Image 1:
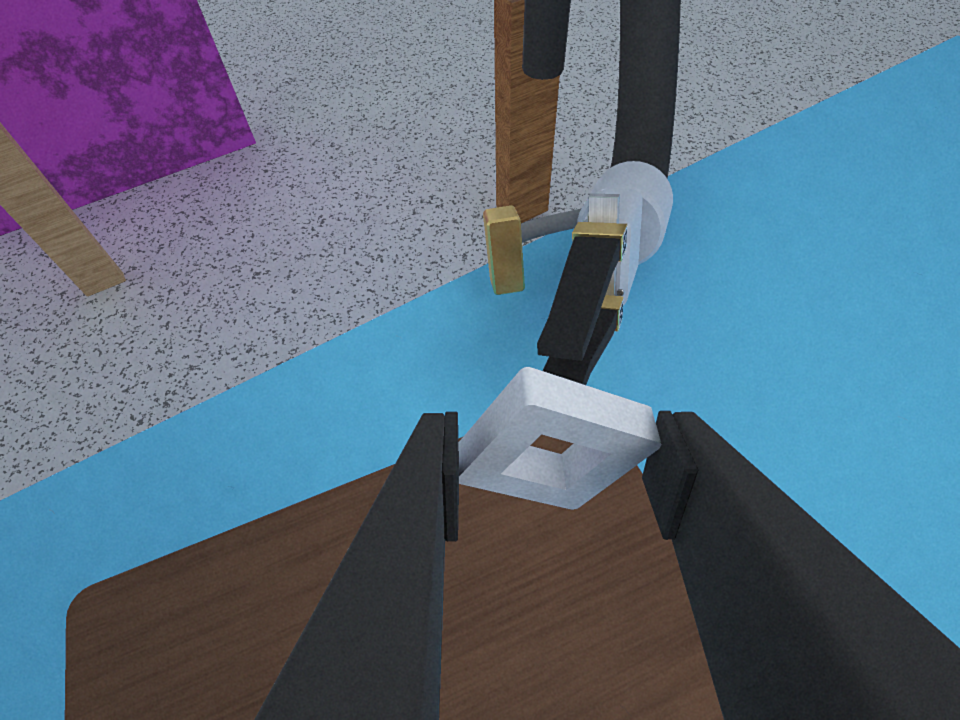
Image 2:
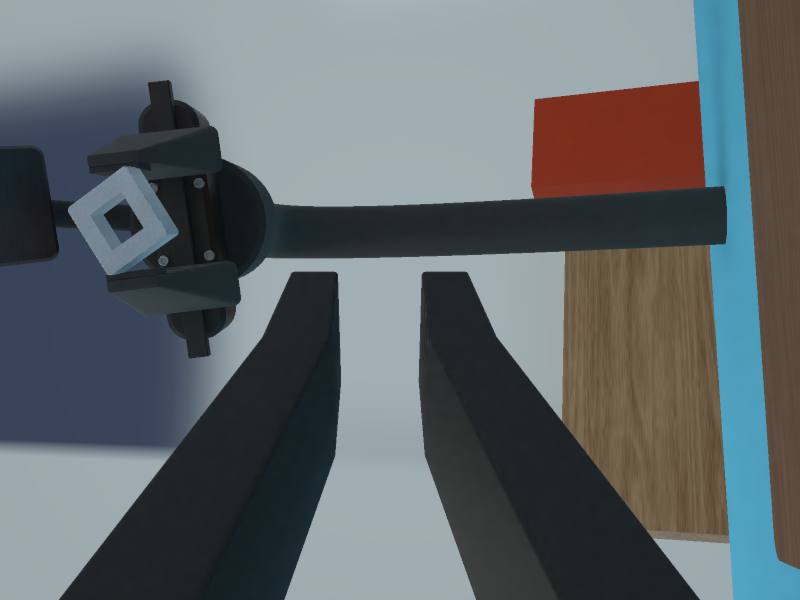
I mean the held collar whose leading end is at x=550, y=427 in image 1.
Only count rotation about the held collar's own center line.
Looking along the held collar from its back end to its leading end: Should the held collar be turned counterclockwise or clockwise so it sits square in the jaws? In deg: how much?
Counterclockwise, 26°
